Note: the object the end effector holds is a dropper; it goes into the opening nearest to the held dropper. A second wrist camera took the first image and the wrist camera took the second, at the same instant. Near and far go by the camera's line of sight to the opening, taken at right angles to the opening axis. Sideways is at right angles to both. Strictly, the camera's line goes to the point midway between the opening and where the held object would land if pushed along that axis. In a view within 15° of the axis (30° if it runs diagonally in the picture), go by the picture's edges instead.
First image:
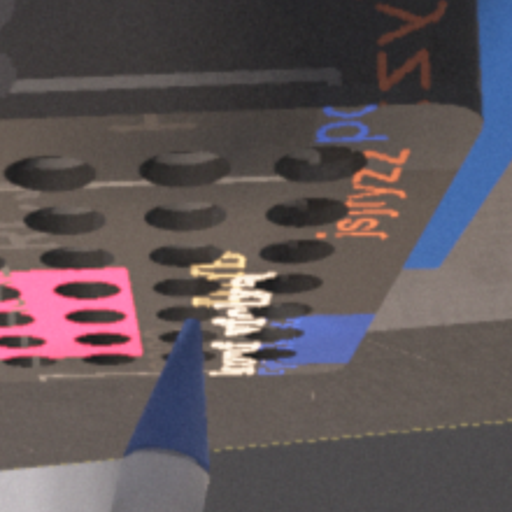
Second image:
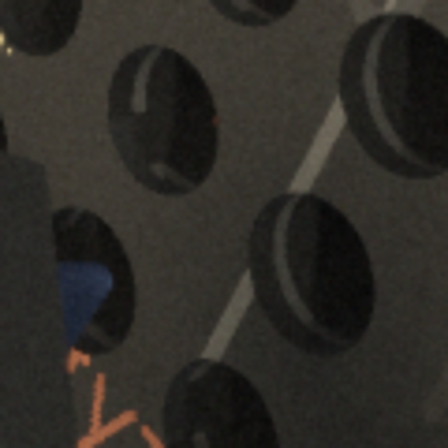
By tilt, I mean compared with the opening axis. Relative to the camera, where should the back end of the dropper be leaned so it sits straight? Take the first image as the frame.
Away from the camera
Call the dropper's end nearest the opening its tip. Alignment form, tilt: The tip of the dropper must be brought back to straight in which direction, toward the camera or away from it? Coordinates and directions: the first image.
The tip must be brought back 14° toward the camera.
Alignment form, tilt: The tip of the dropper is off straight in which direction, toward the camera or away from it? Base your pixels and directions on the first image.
The tip is off straight by 14° away from the camera.
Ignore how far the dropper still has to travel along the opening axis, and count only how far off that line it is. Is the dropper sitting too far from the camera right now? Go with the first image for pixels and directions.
Yes
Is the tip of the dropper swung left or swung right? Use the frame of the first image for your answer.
It's swung right.
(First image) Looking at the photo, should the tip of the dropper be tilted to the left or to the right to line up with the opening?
To the left.
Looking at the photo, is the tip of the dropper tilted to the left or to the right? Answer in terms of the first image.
To the right.
